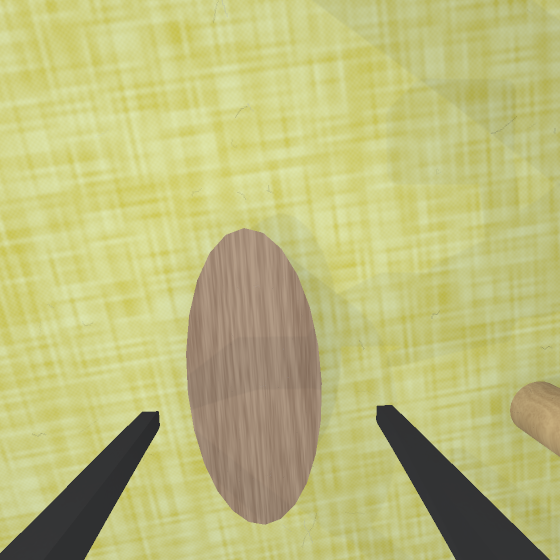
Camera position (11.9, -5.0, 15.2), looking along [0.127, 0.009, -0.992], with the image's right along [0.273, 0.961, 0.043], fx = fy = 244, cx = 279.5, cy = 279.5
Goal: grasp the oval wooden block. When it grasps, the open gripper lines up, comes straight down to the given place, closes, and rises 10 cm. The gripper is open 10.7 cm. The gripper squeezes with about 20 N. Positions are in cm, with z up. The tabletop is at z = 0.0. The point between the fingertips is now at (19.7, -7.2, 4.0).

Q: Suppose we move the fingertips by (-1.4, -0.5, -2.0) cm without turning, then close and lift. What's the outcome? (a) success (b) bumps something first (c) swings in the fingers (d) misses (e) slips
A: a

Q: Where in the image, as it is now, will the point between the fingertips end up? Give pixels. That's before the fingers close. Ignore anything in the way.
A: (254, 372)

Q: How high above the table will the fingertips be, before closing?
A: 2.0 cm

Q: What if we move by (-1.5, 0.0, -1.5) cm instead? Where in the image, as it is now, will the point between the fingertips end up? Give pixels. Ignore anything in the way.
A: (262, 372)

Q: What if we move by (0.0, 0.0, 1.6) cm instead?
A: (270, 440)
